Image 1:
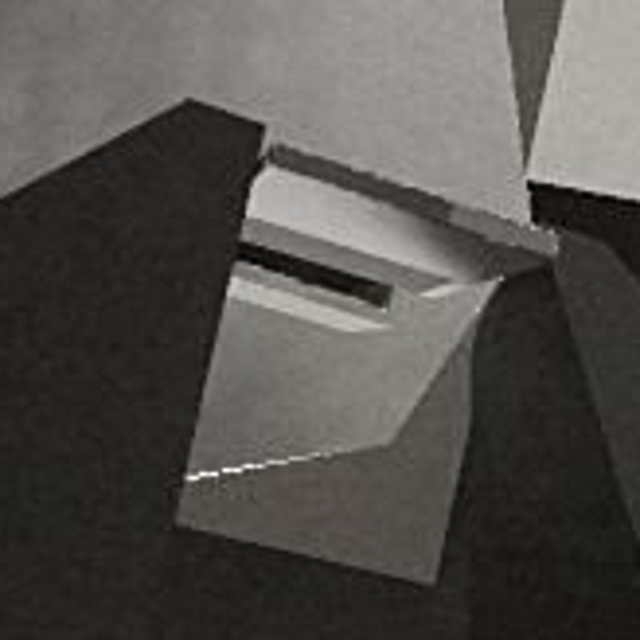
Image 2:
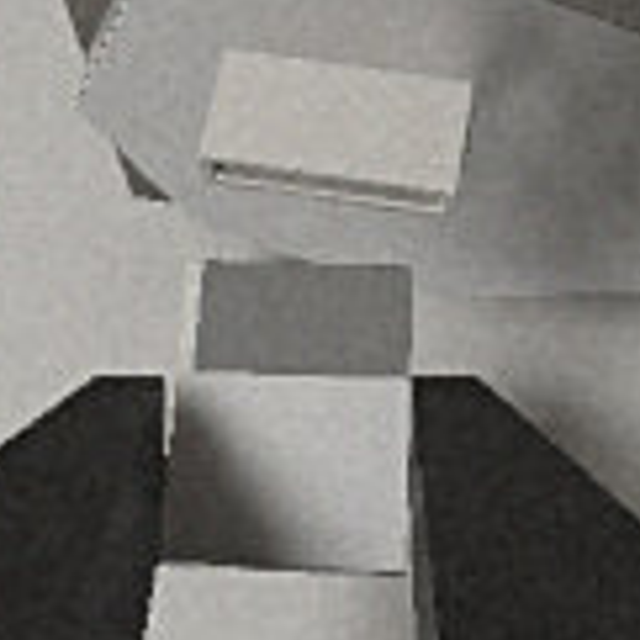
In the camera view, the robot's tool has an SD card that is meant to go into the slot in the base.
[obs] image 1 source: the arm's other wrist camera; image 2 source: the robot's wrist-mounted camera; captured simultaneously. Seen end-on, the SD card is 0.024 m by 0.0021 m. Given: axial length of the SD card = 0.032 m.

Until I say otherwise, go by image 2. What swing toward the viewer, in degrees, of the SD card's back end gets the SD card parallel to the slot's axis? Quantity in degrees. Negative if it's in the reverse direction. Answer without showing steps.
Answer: -1
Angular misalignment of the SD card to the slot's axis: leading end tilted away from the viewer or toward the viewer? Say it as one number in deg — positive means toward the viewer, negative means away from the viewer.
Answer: -1
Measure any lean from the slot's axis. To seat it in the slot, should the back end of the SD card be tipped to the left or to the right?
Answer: left
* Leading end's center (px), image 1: [326, 255]
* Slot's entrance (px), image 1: [286, 260]
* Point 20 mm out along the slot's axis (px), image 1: [354, 241]
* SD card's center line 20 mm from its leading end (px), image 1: [378, 225]
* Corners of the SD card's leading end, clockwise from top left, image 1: [215, 210], [436, 278], [432, 298], [209, 230]
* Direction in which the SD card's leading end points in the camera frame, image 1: [-0.32, 0.26, 0.91]
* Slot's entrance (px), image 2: [327, 188]
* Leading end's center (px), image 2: [301, 266]
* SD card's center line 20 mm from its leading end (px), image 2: [289, 448]
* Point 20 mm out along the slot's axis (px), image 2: [292, 359]
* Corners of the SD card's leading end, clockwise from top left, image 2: [188, 258], [413, 265], [413, 273], [191, 266]
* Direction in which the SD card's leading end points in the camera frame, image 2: [0.04, -0.87, 0.50]
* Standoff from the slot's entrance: 9.6 mm
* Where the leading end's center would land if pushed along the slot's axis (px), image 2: [318, 186]
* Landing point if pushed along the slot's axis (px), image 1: [295, 263]
